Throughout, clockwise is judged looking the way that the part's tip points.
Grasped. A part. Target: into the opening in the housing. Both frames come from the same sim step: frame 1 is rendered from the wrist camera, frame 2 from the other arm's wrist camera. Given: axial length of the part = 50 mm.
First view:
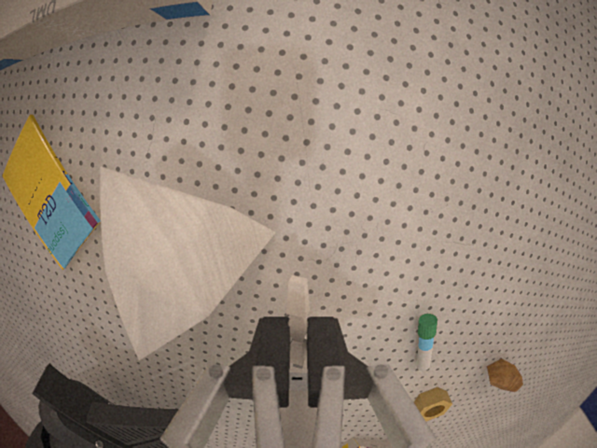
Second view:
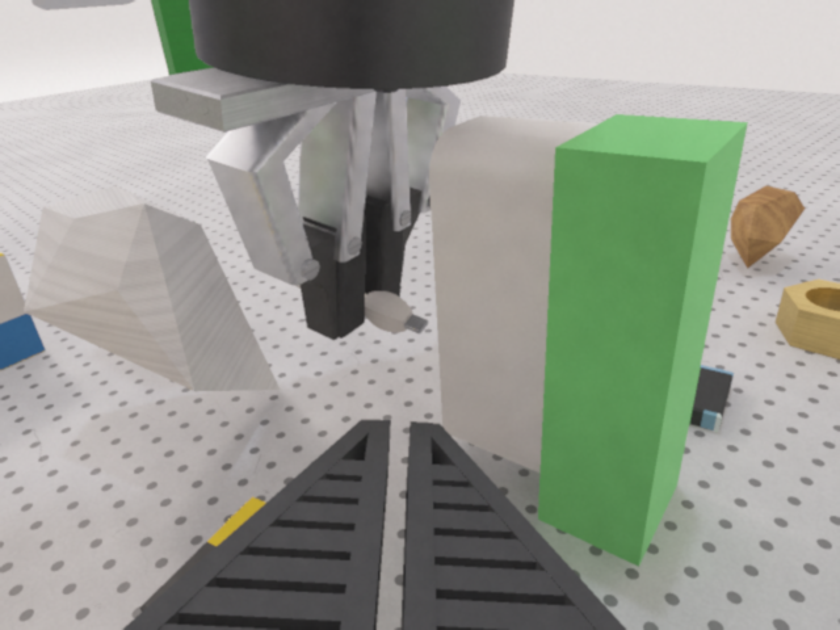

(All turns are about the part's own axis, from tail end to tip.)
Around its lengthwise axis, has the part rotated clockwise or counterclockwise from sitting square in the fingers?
Clockwise
